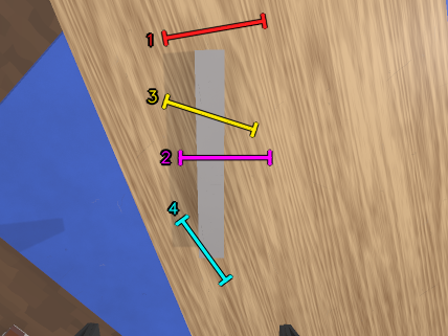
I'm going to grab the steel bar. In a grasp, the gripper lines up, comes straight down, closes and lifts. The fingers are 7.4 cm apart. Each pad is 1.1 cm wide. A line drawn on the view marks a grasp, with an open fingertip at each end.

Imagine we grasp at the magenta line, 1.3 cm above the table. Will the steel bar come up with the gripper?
Yes
